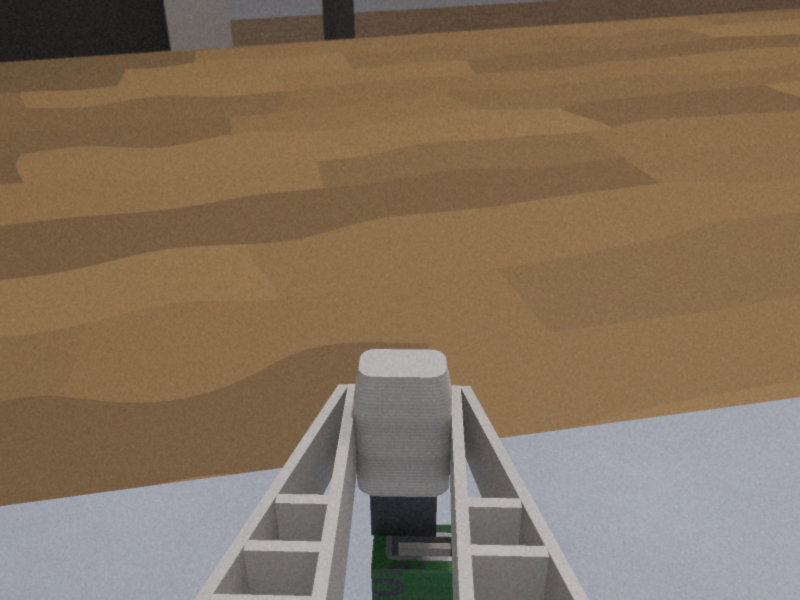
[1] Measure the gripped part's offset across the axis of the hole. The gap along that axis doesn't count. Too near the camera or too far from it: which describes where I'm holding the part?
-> Too far from it.

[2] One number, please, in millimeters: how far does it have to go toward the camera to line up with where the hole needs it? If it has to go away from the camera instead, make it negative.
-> +3 mm

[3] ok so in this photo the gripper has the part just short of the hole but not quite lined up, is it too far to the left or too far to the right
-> too far to the left

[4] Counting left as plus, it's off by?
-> 4 mm

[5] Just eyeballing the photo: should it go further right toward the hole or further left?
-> It should go further right.
